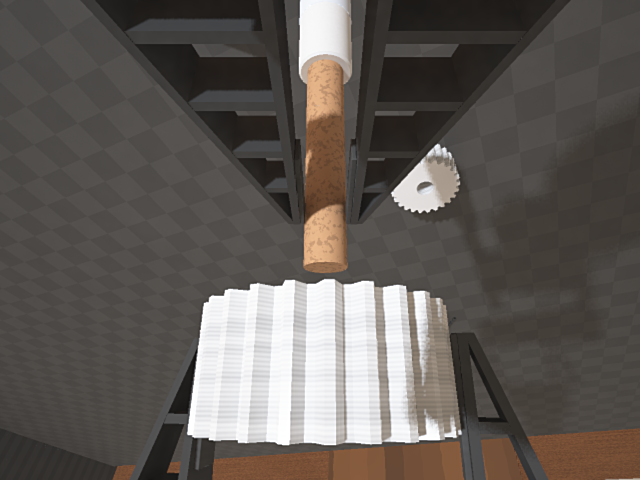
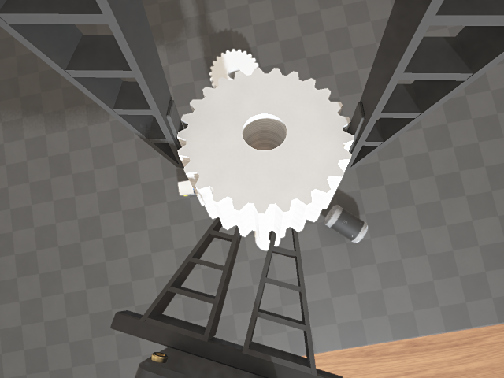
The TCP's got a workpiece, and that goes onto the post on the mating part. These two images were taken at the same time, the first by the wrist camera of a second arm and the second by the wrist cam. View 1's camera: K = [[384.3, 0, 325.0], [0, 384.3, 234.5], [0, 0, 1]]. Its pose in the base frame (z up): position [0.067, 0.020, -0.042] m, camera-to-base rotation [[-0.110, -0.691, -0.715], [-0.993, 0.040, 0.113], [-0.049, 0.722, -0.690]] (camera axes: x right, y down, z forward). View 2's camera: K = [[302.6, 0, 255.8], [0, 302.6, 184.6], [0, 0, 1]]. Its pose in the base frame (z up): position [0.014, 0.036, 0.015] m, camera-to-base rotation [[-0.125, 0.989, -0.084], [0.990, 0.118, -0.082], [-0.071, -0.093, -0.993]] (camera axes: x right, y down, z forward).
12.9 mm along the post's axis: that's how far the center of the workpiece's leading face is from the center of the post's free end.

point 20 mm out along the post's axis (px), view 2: (273, 127)
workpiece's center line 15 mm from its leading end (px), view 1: (324, 392)
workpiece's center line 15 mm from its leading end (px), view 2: (264, 144)
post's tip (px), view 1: (325, 267)
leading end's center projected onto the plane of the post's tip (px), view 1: (324, 252)
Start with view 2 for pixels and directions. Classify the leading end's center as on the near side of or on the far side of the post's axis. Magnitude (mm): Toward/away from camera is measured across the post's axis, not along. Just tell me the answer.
12.4 mm to the near side
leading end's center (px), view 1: (324, 312)
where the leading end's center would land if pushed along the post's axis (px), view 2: (264, 188)
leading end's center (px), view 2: (264, 169)
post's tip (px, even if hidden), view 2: (272, 160)
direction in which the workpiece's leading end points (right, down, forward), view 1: [0.00, -0.92, 0.39]
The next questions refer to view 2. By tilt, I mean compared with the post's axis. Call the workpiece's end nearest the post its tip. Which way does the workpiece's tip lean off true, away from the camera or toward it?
Away
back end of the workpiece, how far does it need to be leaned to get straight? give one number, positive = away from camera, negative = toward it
+4°
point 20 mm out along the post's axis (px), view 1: (325, 352)
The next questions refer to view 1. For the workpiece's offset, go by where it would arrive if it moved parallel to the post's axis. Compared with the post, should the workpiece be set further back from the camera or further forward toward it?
Further back
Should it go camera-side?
No.
